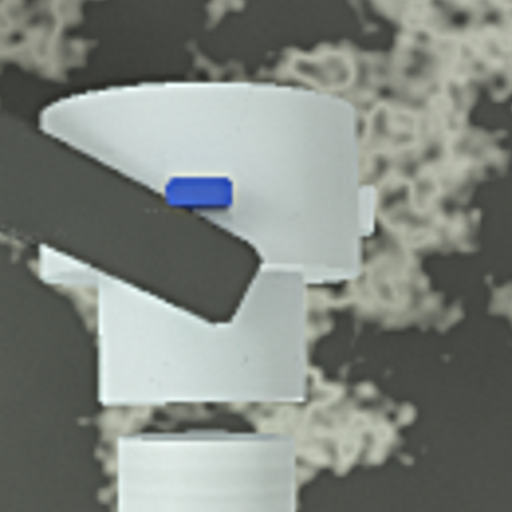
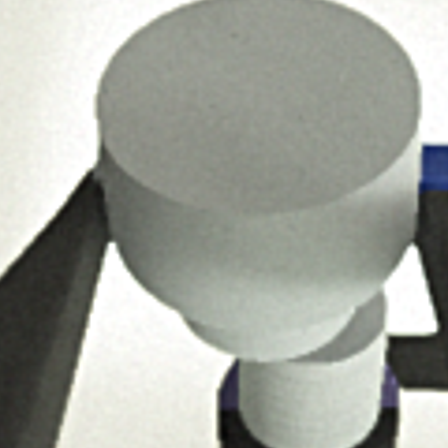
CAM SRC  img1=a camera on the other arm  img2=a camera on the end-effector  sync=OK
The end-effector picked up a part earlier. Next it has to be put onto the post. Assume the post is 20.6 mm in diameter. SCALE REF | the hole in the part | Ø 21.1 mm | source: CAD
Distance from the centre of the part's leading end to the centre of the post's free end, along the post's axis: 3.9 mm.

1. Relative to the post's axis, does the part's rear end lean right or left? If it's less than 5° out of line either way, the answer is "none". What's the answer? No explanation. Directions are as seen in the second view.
none
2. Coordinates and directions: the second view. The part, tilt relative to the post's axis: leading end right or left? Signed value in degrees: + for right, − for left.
+1.4
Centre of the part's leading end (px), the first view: (203, 401)
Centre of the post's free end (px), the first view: (206, 436)
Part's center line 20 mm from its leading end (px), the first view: (200, 237)
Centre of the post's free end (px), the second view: (313, 303)
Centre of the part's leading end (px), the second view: (265, 287)
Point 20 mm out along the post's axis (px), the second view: (317, 201)
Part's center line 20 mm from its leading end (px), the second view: (261, 183)
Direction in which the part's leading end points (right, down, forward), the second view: [0.02, 0.67, 0.74]
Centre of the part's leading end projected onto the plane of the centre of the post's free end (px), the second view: (265, 306)
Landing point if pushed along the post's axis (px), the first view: (203, 433)
